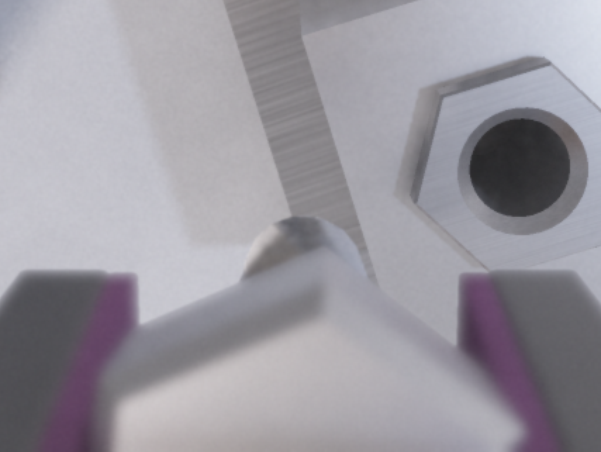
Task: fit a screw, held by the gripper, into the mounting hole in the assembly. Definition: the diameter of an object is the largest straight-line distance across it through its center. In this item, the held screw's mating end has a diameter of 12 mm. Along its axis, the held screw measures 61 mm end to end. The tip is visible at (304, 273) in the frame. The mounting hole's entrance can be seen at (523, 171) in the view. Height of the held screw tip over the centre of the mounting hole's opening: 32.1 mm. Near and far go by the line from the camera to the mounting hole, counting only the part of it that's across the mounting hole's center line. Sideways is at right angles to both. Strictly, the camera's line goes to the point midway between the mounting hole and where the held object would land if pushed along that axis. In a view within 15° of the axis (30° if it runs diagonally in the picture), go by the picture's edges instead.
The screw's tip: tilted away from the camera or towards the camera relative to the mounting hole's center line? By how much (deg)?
Away, 9°
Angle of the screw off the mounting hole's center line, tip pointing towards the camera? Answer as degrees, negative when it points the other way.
-9
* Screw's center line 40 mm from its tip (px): (300, 393)
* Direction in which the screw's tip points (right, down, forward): [0.01, 0.04, 1.00]
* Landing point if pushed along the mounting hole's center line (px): (301, 186)
